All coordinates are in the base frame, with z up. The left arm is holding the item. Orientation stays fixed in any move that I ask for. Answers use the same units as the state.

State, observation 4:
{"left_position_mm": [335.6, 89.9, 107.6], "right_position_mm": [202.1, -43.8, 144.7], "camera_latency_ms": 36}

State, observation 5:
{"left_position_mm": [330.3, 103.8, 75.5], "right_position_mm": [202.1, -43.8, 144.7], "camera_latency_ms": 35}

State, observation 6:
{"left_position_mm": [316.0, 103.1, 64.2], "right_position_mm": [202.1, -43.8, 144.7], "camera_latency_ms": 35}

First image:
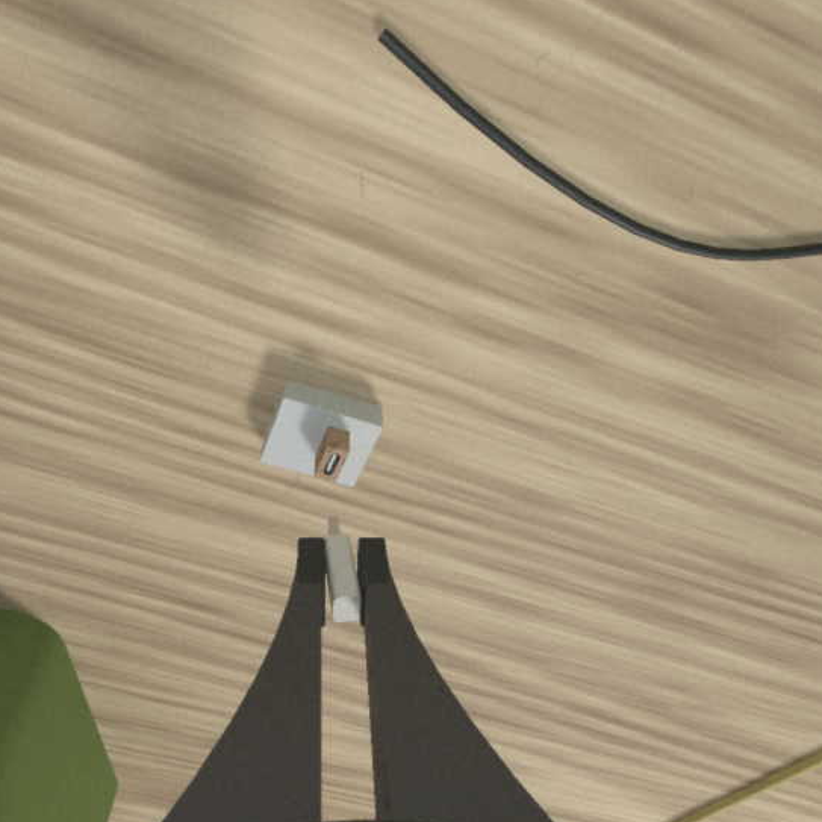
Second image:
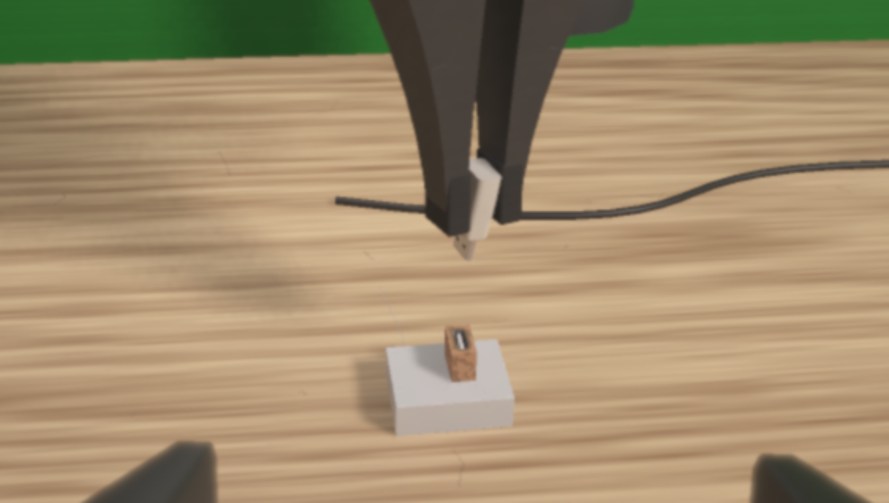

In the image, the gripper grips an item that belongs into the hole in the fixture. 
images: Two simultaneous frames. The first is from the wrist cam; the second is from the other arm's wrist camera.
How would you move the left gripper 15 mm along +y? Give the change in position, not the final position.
[0.0, 15.0, 0.0]

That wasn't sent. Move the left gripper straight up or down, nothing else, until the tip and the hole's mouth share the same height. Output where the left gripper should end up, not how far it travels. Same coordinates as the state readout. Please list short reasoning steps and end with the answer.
Now at [316.0, 103.1, 64.2]
Move by [0.0, 0.0, -26.4]
x: 316.0 + 0.0 = 316.0
y: 103.1 + 0.0 = 103.1
z: 64.2 - 26.4 = 37.8
Answer: [316.0, 103.1, 37.8]

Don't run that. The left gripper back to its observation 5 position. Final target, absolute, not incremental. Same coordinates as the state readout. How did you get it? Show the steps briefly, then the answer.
Now at [316.0, 103.1, 64.2]
Move by [14.3, 0.7, 11.3]
x: 316.0 + 14.3 = 330.3
y: 103.1 + 0.7 = 103.8
z: 64.2 + 11.3 = 75.5
Answer: [330.3, 103.8, 75.5]
